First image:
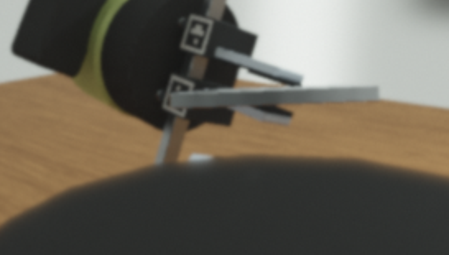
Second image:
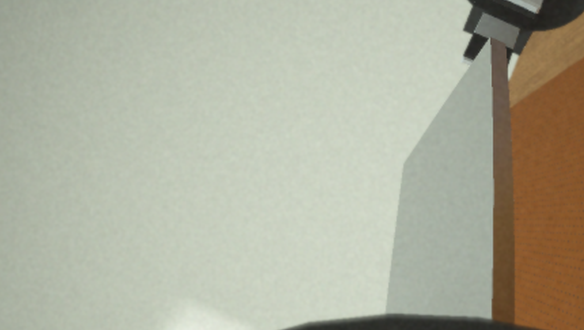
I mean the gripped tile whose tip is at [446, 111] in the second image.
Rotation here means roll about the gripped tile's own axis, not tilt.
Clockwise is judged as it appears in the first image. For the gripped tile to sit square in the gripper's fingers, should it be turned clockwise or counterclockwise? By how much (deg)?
20° clockwise

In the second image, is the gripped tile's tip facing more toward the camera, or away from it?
Away

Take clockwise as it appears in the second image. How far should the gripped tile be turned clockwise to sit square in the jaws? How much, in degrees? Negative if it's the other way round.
-20

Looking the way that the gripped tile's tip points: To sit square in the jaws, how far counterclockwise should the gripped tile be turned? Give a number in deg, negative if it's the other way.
20

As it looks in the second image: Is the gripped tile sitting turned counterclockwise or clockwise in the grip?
Clockwise

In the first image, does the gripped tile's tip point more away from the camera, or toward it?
Toward
